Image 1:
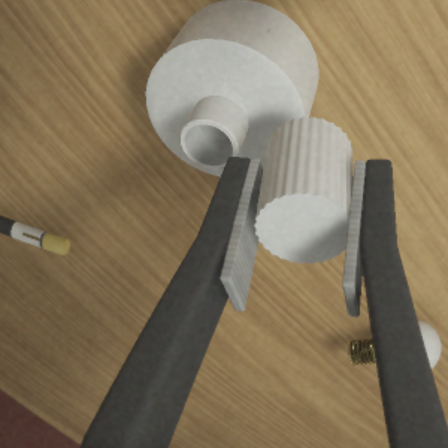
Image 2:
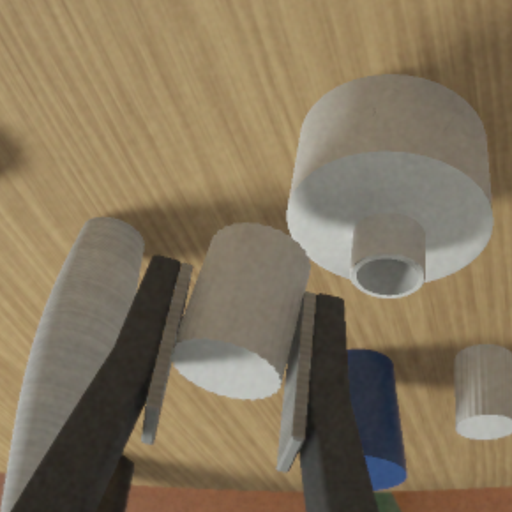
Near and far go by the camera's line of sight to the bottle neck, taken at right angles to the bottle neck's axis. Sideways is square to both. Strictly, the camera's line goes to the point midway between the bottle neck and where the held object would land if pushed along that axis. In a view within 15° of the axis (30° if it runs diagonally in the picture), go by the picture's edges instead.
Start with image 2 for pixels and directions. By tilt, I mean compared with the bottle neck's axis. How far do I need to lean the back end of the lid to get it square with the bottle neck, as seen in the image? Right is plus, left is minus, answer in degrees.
5.9°
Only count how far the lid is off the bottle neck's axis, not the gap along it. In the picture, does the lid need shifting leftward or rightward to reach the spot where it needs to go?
It needs shifting rightward.
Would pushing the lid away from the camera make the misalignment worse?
No
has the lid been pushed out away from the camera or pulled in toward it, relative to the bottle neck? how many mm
pulled in toward the camera, 5.1 mm
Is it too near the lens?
Yes
